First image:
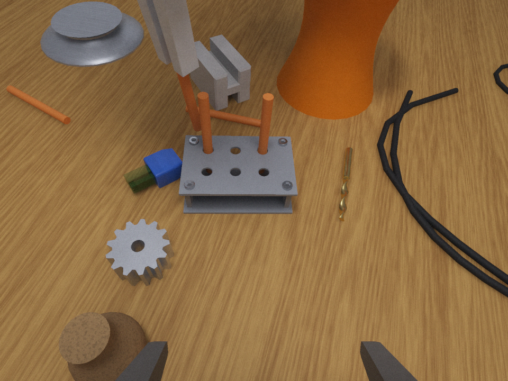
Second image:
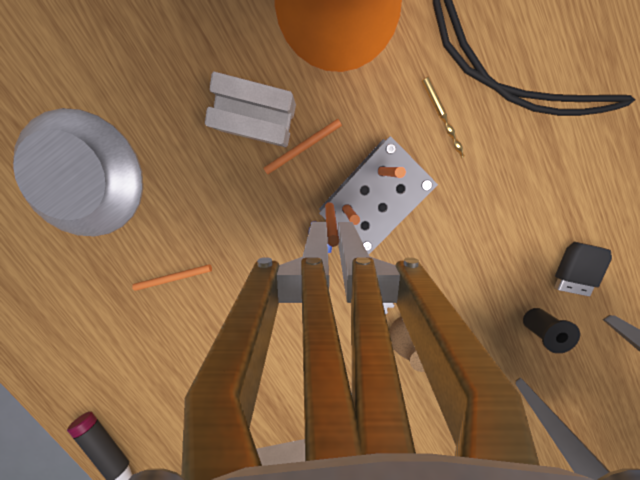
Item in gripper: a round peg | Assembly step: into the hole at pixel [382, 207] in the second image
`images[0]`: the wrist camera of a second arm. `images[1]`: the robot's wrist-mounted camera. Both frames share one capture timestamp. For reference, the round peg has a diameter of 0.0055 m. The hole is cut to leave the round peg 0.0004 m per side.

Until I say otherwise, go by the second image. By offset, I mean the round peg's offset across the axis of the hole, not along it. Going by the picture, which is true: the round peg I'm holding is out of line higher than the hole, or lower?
higher
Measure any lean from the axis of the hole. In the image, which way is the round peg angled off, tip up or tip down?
Tip up
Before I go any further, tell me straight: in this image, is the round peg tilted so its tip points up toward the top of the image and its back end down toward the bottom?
Yes
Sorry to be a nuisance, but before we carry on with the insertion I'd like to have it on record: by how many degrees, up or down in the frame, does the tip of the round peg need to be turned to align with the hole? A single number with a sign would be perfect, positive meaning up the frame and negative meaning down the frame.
-7°
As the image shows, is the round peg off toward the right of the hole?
No
